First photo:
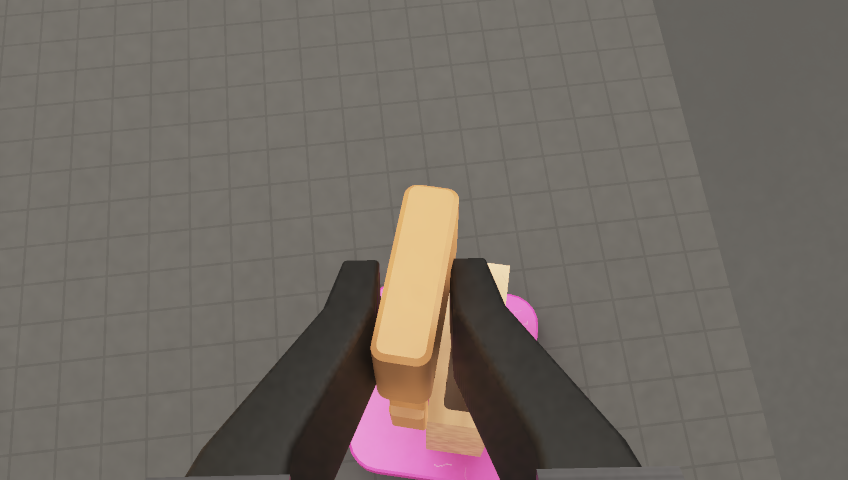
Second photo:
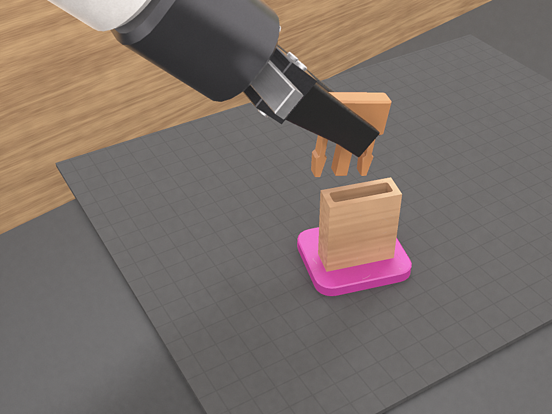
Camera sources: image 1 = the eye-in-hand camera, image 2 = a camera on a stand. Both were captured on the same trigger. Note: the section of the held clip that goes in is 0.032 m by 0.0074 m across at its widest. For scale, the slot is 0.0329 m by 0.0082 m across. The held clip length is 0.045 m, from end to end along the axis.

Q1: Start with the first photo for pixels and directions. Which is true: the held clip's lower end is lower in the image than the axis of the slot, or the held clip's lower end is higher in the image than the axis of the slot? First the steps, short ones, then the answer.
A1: Lower end at (420, 365), slot at (469, 340)
Gap along the axis ≈ 7.3 mm
Pushed straight in, it lands at (420, 372)
Its miss has a component of 32.1 px down in the image
Scale that way ≈ 4.25 px/mm
Offset = 32.1 / 4.25 = 7.6 mm
=> lower
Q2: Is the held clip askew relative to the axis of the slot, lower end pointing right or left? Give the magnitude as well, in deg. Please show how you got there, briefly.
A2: Lower end at (420, 365)
30 mm back along its center line: (418, 304)
If it were straight, that would be at (418, 328)
The difference has a component of 0.7 px left
At about 5.3 px/mm, that's 0.7 / 5.3 = 0.1 mm
Its top leans asin(0.1 / 30) = 0° that way
=> 0°
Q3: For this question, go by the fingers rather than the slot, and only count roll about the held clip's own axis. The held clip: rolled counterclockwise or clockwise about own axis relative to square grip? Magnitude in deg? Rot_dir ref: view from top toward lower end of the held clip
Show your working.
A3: Across its lower end, its midline runs from (403, 362) to (436, 367)
Square in the fingers, that would run from (403, 365) to (436, 365)
So it's rolled about 11° clockwise
=> clockwise, 11°
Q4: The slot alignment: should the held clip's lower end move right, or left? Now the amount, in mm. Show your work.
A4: Lower end at (420, 365), slot at (469, 340)
Gap along the axis ≈ 7.3 mm
Pushed straight in, it lands at (420, 372)
Its miss has a component of 49.4 px left
Scale that way ≈ 4.33 px/mm
Offset = 49.4 / 4.33 = 11.4 mm
=> right, 11.4 mm
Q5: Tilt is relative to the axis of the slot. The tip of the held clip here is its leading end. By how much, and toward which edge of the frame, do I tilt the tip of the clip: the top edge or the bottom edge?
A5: 9° toward the top edge
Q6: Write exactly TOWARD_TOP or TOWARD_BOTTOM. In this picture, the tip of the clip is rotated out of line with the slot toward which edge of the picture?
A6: TOWARD_BOTTOM
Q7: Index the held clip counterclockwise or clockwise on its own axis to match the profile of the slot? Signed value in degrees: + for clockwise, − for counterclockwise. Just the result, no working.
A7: -2
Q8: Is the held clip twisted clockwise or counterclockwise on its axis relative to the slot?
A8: clockwise
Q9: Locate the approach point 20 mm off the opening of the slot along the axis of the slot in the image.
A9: (474, 316)
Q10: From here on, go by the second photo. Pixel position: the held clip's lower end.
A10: (338, 172)
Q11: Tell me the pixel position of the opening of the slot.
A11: (361, 192)
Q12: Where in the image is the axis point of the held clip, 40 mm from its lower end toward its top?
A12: (354, 104)
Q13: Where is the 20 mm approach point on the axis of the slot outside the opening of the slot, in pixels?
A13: (363, 161)
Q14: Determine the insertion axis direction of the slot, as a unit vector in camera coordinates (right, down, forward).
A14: [0.00, 0.77, 0.64]
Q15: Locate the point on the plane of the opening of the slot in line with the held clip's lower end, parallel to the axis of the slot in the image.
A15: (338, 183)
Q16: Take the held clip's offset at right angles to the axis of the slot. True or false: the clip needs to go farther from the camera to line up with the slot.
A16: False
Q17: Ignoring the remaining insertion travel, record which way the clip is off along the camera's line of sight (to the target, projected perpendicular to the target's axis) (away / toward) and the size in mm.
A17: Away, 6.0 mm
